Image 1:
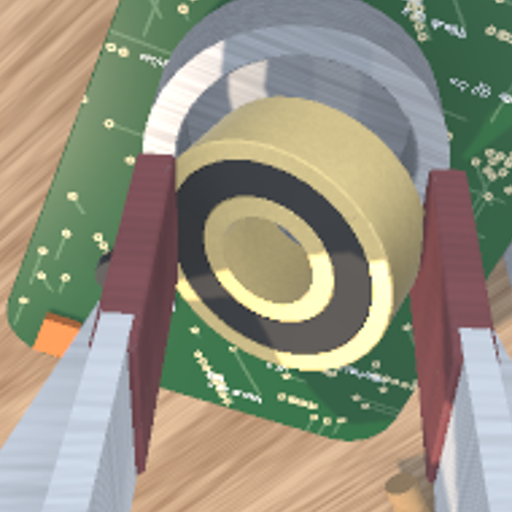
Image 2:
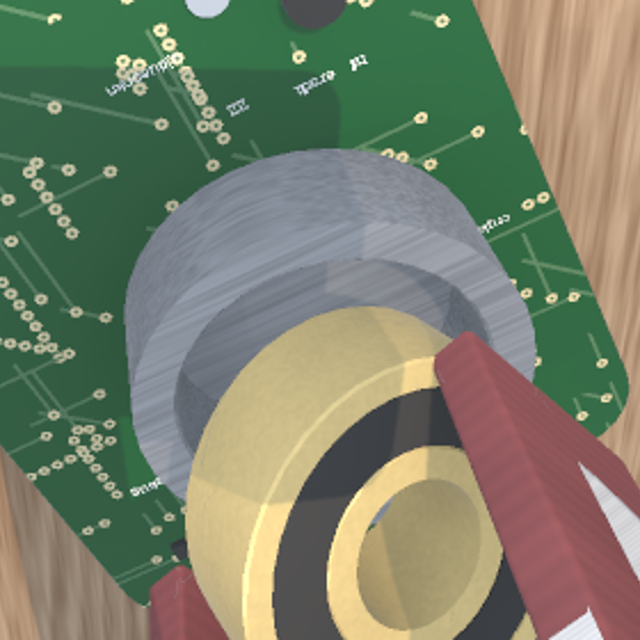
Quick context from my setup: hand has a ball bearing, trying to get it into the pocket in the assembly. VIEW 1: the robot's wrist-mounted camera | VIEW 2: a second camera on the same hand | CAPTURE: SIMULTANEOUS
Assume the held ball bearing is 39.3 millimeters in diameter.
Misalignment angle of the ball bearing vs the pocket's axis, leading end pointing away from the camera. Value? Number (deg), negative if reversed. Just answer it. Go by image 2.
15
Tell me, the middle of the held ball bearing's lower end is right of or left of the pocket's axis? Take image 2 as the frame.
Left
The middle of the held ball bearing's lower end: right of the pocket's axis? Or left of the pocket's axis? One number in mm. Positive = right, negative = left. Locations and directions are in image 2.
-2
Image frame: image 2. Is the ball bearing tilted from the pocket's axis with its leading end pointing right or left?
Left
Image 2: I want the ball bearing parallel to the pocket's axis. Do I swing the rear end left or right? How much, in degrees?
21° left
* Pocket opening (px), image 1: (297, 165)
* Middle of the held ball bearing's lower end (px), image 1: (309, 210)
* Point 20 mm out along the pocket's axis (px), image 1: (294, 239)
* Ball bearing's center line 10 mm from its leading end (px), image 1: (279, 246)
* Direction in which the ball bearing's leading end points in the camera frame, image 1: [0.41, -0.41, 0.82]
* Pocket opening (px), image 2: (336, 390)
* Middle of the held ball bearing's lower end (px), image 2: (344, 479)
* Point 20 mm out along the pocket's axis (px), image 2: (387, 543)
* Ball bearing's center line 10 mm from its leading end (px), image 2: (397, 531)
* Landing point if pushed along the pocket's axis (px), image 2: (319, 398)
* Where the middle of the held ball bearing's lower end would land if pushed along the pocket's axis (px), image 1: (309, 169)
